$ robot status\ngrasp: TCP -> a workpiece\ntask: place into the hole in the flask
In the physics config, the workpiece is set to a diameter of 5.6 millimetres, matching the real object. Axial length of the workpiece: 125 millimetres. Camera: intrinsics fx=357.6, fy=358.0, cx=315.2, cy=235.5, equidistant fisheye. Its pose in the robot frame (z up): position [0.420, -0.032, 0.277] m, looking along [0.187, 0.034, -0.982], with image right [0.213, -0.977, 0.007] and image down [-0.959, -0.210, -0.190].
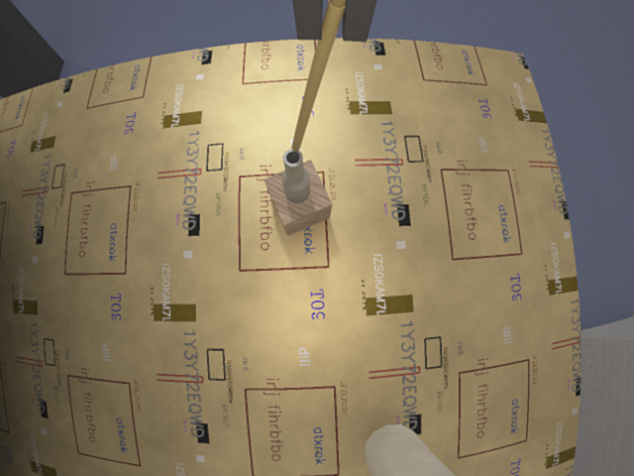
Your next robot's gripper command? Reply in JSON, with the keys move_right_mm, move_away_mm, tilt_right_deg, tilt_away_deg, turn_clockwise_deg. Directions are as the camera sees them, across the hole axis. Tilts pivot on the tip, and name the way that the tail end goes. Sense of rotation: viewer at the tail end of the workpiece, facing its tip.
{"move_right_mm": -2.6, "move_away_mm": -6.1, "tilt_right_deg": -8, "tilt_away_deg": 5, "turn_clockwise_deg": 0}
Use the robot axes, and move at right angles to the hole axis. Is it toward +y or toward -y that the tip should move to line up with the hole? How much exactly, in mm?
0.4 mm +y
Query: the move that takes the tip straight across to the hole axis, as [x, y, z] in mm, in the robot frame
[-6.6, 0.4, 0.0]
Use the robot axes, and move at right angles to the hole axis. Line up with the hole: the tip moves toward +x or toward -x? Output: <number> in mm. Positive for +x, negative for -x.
-6.6
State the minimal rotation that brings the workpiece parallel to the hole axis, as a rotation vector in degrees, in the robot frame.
[-9, 2, 0]
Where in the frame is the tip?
(295, 146)
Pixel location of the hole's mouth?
(292, 157)
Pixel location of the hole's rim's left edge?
(286, 158)
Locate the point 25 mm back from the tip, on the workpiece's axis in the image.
(300, 130)
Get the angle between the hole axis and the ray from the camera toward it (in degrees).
24
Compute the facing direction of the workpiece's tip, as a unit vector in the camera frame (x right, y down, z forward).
[-0.15, 0.12, 0.98]
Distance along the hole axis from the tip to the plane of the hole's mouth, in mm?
1.8 mm
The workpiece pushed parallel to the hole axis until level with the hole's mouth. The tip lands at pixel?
(296, 148)
